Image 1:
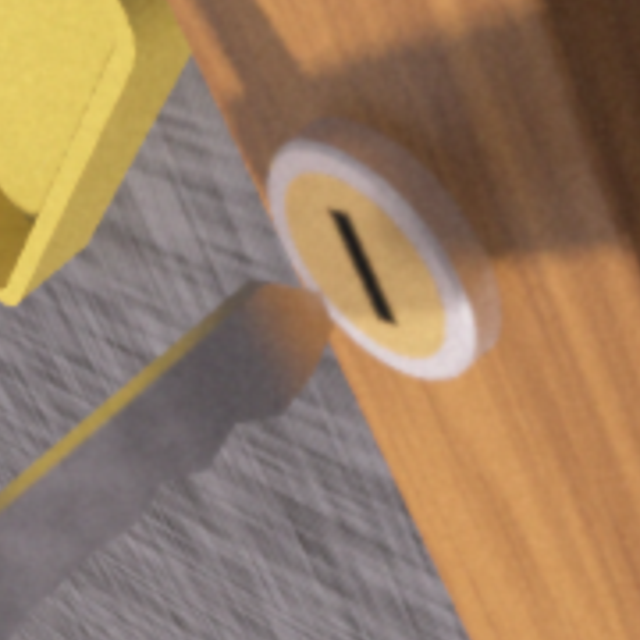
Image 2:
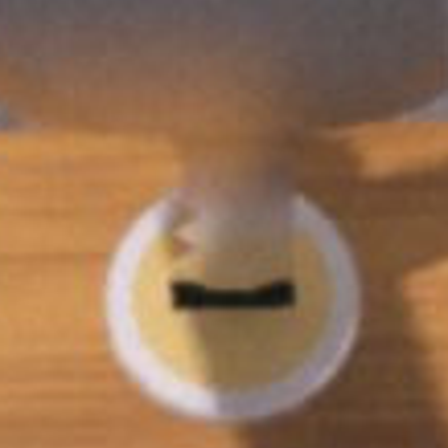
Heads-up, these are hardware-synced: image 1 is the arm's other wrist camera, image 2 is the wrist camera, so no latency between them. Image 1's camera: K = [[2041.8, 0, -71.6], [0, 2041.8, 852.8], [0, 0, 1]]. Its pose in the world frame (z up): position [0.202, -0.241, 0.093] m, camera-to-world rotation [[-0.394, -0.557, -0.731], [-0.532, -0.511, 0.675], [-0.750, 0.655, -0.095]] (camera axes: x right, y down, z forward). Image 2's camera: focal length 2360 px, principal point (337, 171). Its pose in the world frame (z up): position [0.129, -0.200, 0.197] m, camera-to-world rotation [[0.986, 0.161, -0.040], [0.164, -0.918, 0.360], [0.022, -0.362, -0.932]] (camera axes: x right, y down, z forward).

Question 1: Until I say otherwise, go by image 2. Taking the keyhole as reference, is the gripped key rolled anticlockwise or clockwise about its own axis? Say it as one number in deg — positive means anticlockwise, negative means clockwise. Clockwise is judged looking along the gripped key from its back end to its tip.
0
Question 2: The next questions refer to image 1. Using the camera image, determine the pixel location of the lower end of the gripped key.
(319, 305)
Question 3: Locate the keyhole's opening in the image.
(364, 267)
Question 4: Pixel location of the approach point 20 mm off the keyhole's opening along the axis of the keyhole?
(133, 465)
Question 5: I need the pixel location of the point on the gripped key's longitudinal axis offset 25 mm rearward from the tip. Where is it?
(28, 555)
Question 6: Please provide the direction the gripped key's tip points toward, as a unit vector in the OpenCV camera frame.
[0.75, -0.65, 0.10]
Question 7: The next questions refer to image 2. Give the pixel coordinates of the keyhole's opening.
(232, 294)
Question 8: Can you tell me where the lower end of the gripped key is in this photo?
(231, 277)
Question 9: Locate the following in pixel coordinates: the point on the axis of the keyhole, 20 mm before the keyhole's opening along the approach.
(226, 198)
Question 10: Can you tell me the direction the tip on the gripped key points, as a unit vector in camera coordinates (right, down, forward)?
[-0.02, 0.36, 0.93]
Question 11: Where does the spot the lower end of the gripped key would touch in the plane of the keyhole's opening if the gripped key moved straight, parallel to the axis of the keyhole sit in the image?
(232, 294)
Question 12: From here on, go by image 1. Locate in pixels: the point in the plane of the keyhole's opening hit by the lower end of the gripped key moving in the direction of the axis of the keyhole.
(363, 267)
